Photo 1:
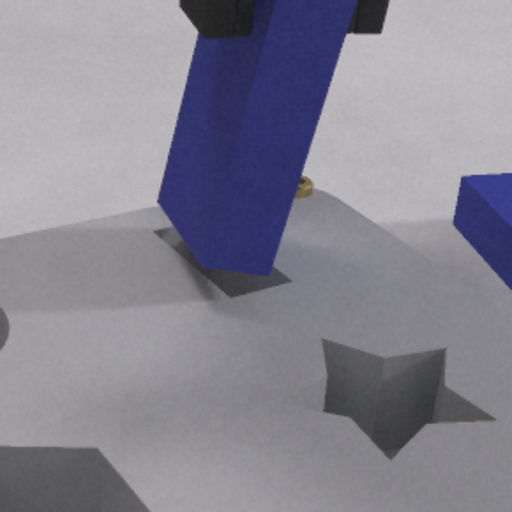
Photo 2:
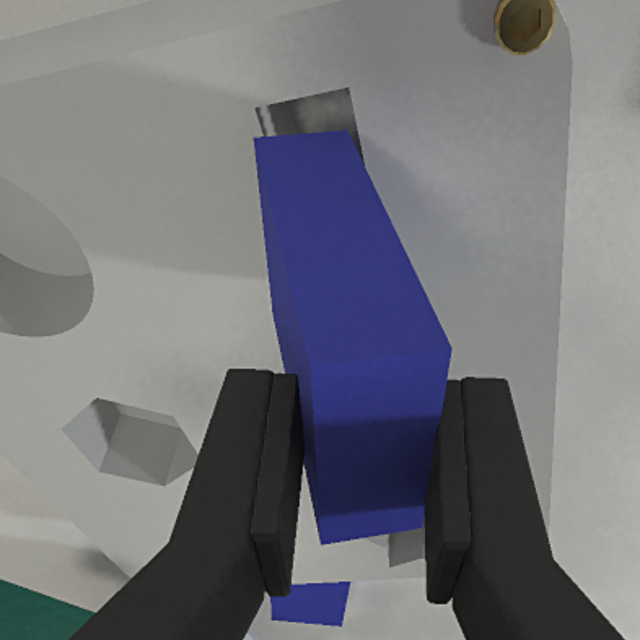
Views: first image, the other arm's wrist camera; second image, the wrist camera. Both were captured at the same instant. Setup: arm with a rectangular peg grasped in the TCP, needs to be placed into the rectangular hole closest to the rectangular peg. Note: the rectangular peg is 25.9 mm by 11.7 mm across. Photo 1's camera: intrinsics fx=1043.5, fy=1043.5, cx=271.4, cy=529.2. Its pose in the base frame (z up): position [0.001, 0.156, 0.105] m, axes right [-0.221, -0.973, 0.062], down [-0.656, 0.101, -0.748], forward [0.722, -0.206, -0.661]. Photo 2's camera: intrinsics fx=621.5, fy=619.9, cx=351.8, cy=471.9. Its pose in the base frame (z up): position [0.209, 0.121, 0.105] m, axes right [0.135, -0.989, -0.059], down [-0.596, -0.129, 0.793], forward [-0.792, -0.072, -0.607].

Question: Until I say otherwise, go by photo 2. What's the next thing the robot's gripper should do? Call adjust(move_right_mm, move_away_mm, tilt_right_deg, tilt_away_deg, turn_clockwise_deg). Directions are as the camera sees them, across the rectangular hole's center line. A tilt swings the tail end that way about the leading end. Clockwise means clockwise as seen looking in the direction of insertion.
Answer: adjust(2.1, -2.9, -14, 5, -13)
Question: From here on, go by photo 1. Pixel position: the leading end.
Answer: (210, 237)
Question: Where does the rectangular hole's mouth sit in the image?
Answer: (220, 255)
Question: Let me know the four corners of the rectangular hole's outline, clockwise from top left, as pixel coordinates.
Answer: (152, 231), (211, 218), (293, 281), (230, 298)
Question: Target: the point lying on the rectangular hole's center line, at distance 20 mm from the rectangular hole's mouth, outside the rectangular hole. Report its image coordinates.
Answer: (224, 139)
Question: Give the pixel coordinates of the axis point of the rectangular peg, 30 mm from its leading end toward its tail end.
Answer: (263, 50)
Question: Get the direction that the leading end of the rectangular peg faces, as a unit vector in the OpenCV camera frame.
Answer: [-0.29, 0.79, 0.54]
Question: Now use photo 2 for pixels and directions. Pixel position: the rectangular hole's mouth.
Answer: (327, 198)
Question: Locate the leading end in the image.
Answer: (305, 232)
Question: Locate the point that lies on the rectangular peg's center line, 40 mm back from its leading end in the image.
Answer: (369, 441)
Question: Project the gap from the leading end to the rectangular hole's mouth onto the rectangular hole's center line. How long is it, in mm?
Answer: 4.7 mm
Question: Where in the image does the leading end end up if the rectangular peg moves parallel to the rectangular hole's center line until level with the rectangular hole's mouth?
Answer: (309, 213)
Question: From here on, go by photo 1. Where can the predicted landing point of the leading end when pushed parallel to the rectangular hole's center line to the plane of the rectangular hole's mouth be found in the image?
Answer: (210, 263)
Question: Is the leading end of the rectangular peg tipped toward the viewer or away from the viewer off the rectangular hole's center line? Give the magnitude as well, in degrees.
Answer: toward, 6.8°
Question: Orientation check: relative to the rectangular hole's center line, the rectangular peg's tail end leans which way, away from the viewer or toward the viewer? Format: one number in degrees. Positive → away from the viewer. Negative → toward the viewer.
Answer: +6.8
